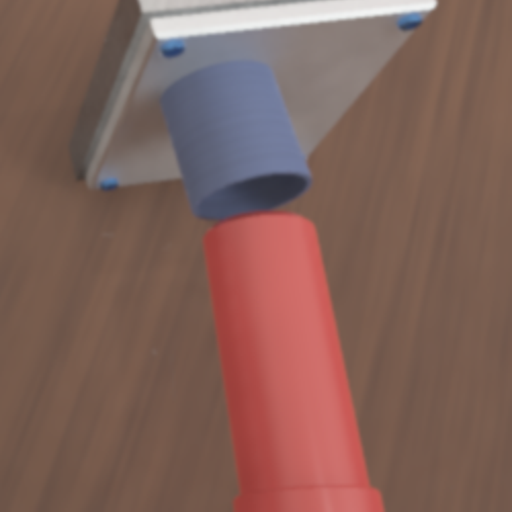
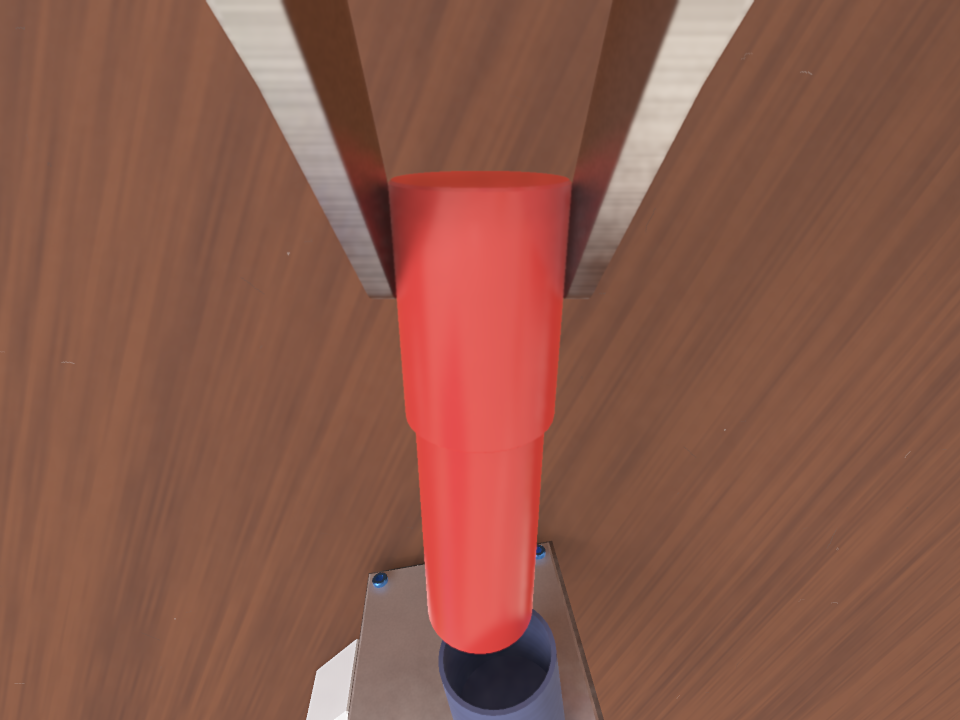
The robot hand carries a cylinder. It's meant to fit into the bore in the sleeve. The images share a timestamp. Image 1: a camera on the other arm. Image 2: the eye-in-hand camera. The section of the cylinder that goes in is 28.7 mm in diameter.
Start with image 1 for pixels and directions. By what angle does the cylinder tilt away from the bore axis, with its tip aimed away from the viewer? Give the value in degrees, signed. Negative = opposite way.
4
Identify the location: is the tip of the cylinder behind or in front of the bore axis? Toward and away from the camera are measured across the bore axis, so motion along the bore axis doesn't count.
Behind
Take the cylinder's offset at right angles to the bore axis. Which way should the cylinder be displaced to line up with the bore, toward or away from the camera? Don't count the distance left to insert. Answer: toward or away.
toward
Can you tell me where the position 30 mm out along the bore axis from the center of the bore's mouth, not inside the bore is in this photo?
(289, 312)
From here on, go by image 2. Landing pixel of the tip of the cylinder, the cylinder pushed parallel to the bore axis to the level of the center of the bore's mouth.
(482, 620)
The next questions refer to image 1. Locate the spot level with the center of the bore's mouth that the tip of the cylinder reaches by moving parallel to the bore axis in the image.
(250, 209)
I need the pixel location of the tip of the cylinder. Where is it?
(256, 228)
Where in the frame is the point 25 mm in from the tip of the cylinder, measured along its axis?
(273, 323)
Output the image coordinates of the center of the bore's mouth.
(251, 197)
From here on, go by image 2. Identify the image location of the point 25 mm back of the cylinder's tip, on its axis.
(480, 541)
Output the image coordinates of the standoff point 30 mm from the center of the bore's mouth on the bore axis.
(480, 571)
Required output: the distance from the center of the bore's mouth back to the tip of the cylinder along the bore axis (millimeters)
5.2
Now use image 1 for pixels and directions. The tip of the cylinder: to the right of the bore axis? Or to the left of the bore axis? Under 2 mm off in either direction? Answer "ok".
ok
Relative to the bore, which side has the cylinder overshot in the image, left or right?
Left
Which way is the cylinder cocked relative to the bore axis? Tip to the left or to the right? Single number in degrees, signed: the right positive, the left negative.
8
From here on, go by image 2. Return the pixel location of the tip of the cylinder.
(480, 608)
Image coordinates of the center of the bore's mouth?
(496, 651)
